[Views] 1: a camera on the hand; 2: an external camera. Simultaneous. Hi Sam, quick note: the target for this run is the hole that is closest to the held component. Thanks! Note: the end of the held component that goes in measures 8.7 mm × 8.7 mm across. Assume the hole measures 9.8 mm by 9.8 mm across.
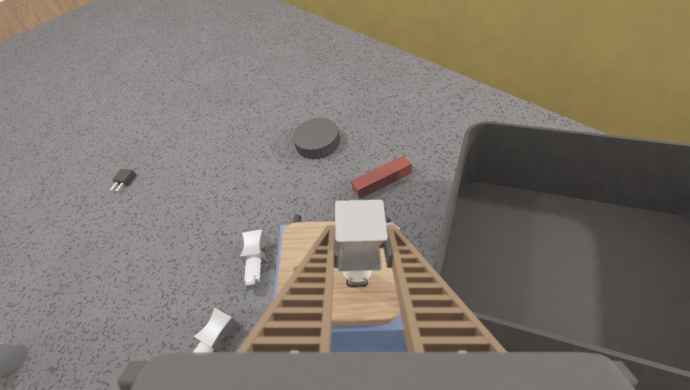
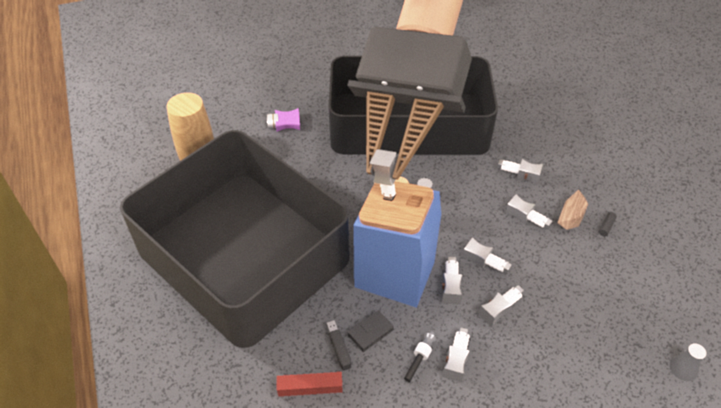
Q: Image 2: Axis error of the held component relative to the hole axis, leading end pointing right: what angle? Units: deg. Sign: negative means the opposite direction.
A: 0
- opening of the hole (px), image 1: (356, 277)
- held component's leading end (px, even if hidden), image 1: (356, 276)
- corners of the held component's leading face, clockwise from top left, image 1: (348, 269), (364, 269), (365, 284), (348, 285)
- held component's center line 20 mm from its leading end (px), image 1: (358, 257)
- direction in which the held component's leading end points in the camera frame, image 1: [0.00, 0.62, 0.78]
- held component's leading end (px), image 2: (389, 196)
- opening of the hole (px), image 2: (389, 196)
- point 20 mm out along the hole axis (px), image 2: (386, 181)
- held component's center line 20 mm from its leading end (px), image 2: (386, 181)
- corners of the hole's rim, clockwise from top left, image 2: (386, 192), (395, 193), (392, 201), (382, 199)
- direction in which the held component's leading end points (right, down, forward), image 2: [0.14, 0.68, 0.72]
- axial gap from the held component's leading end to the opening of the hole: 0.4 mm
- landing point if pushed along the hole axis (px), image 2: (389, 196)
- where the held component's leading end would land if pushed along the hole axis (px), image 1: (356, 277)
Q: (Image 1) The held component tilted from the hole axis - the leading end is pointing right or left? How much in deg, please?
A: 0°
